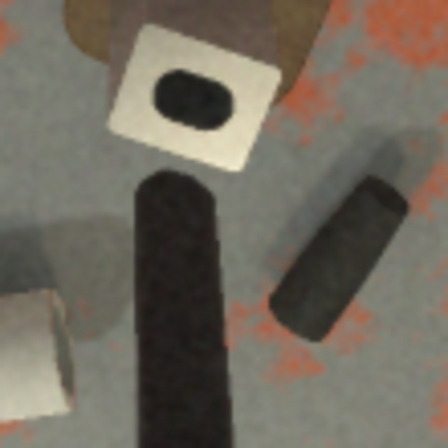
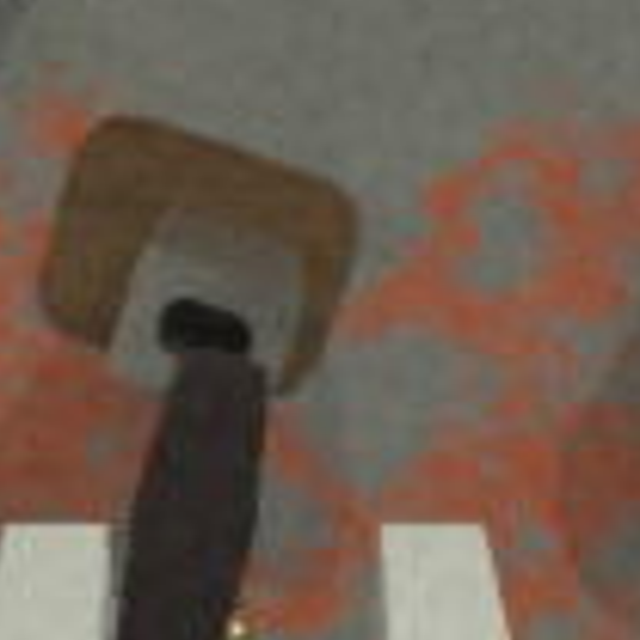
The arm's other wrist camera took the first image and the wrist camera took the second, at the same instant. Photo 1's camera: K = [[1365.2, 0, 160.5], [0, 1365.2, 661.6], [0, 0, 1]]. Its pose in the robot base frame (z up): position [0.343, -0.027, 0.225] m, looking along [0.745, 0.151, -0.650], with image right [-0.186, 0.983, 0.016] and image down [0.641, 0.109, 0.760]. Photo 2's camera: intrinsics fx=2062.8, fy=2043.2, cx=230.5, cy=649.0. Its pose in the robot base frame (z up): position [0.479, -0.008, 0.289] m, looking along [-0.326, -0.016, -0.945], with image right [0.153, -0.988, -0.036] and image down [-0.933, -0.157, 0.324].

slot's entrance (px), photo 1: (193, 101)
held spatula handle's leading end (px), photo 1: (174, 184)
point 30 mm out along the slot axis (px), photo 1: (201, 219)
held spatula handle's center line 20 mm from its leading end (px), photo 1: (178, 274)
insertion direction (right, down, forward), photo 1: [-0.02, -0.76, 0.65]
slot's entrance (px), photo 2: (204, 335)
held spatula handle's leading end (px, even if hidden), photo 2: (223, 373)
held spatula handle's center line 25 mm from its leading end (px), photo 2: (213, 422)
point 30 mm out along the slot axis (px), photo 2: (191, 385)
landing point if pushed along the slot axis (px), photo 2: (230, 336)
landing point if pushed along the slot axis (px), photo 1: (171, 99)
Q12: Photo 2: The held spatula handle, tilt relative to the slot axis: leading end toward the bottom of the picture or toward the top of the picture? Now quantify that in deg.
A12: 0°
